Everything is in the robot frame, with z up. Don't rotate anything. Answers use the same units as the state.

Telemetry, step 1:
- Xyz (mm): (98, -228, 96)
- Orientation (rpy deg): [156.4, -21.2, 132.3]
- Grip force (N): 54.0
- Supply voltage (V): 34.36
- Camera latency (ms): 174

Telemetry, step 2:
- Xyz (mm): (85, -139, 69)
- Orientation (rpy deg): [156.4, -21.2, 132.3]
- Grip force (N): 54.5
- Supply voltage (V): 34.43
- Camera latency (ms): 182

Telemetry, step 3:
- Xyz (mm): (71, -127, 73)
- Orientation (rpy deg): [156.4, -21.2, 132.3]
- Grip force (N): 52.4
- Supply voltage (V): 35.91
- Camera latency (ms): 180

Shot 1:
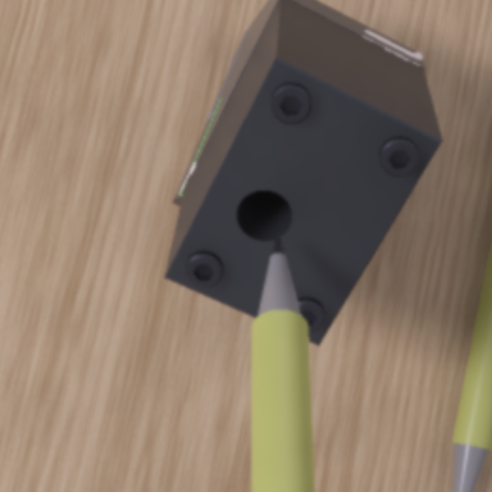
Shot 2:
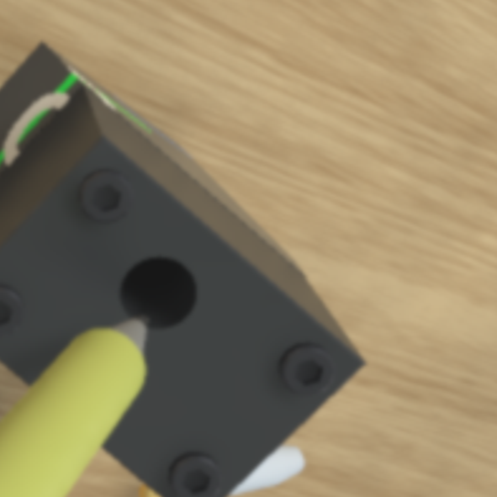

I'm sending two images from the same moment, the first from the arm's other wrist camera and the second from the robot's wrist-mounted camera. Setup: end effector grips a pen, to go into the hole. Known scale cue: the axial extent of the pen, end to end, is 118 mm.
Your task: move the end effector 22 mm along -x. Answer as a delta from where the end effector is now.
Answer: (-22, 0, 0)
